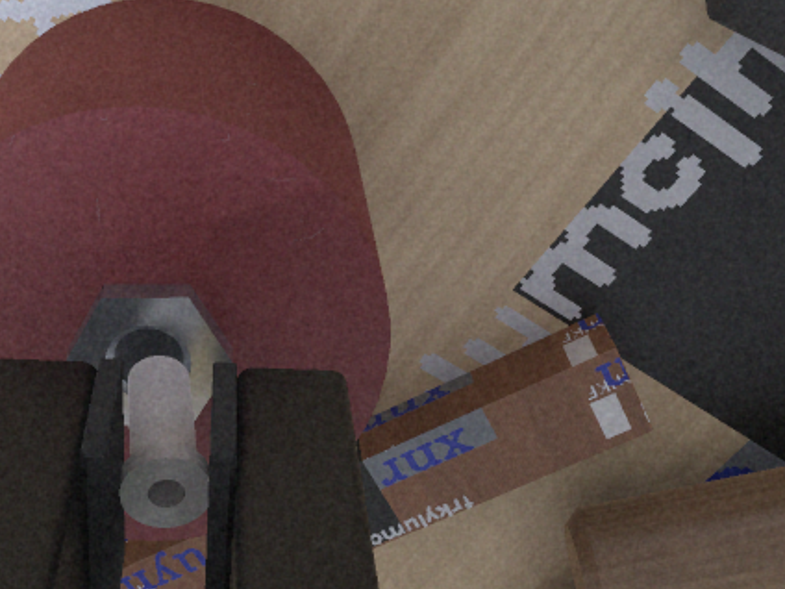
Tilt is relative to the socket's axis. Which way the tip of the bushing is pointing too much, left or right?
It points too much to the left.
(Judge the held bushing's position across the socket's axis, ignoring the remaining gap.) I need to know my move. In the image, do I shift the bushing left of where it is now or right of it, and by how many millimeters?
Left of it, 1 mm
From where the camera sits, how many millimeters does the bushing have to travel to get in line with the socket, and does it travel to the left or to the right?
1 mm, to the left
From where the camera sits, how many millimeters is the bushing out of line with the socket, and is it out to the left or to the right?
1 mm, to the right
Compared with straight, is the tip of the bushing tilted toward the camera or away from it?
The tip is tilted 5° toward the camera.
